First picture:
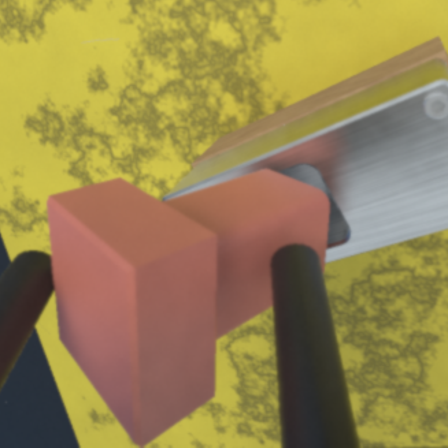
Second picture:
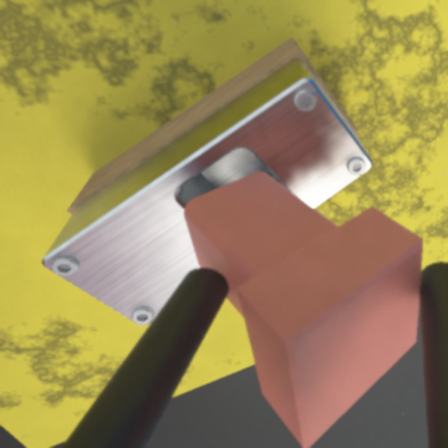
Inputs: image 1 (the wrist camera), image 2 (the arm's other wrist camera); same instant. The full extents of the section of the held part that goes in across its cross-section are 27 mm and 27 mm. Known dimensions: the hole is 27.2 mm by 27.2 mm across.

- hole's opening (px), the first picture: (292, 214)
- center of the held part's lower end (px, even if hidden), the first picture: (291, 220)
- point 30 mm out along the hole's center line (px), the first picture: (265, 273)
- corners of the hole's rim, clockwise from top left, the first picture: (236, 191), (311, 162), (352, 238), (276, 261)
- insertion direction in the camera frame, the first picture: [0.32, -0.32, 0.89]
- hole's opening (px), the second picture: (237, 197)
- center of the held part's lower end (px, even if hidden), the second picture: (233, 218)
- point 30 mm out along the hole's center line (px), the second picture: (234, 254)
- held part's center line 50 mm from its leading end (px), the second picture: (334, 312)
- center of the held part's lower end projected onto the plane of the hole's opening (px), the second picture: (234, 205)
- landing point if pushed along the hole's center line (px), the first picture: (297, 207)
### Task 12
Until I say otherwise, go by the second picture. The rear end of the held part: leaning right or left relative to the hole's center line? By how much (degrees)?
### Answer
right, 29°
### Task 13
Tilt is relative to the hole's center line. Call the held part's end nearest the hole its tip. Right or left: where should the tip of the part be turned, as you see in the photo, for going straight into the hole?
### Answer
right
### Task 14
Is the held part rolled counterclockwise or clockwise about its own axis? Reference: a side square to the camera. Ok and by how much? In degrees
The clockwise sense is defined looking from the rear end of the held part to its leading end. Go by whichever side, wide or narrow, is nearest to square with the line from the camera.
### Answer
clockwise, 25°
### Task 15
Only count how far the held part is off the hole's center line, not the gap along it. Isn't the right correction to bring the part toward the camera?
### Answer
Yes
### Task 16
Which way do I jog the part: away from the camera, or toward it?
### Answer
toward
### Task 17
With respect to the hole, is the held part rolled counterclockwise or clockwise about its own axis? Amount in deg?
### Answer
clockwise, 29°
